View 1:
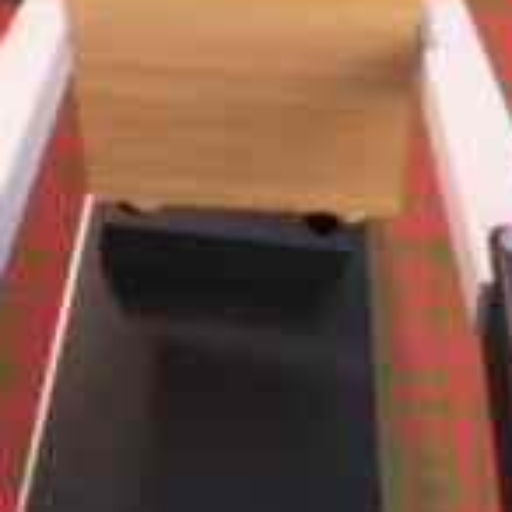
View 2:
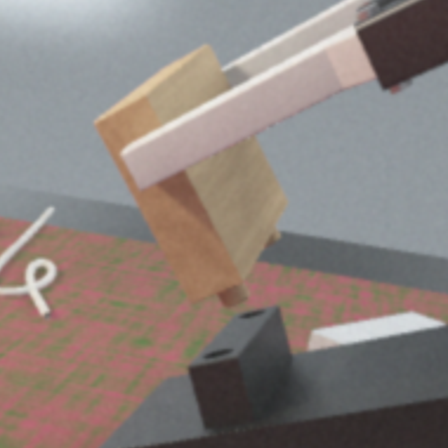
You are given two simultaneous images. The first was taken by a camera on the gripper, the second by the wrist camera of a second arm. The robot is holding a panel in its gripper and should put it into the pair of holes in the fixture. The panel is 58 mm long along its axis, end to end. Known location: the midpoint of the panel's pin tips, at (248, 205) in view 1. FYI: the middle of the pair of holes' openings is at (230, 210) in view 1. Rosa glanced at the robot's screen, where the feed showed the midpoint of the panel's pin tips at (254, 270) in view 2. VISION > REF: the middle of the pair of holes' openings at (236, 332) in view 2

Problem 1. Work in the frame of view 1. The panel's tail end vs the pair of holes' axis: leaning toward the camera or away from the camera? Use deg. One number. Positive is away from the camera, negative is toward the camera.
9
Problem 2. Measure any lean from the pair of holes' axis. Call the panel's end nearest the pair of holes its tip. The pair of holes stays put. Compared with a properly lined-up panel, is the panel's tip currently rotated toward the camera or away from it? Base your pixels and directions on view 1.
The tip is rotated 9° toward the camera.
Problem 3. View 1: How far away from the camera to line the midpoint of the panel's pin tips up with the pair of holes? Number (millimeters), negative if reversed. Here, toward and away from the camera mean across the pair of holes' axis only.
8.3
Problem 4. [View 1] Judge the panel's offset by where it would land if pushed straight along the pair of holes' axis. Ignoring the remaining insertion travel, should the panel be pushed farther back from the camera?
Yes.
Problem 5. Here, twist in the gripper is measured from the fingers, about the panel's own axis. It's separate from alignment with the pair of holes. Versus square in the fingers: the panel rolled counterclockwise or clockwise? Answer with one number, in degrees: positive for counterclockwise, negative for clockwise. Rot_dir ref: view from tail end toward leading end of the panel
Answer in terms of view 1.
-4
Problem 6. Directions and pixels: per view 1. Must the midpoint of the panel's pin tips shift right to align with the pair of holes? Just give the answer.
No
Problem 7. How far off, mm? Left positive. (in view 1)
-3.6 mm
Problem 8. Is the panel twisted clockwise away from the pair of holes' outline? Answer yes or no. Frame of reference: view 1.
Yes
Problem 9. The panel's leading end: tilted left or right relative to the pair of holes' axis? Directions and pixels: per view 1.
Right
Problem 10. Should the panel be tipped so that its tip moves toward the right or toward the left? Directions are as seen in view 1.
Its tip should move toward the left.
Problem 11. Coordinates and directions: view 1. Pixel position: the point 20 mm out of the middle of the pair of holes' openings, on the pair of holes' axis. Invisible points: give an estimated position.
(241, 157)
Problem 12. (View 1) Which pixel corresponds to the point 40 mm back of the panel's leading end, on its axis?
(244, 49)
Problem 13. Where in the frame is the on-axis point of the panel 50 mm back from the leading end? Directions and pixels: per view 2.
(169, 107)
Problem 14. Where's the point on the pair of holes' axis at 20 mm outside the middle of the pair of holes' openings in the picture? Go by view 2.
(218, 264)
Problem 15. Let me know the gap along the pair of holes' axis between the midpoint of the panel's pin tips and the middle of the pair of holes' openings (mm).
15.7 mm
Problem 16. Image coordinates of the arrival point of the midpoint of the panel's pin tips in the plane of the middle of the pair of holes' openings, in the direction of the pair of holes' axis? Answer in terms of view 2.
(268, 324)
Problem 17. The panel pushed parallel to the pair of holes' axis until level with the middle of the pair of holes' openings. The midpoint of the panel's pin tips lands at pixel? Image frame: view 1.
(239, 245)
